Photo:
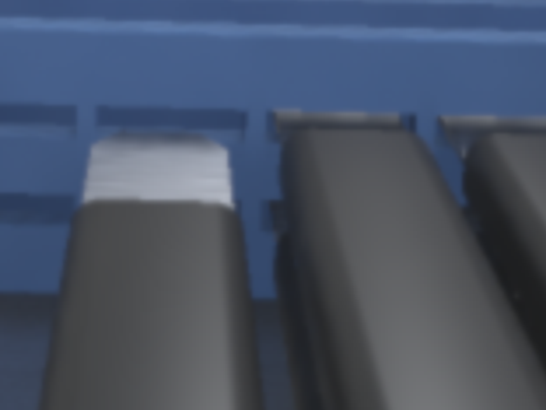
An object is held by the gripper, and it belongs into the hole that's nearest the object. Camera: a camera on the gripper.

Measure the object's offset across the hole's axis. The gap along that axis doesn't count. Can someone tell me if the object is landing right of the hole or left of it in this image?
It's landing left of it.
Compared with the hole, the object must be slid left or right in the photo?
Right
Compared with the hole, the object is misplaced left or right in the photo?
Left
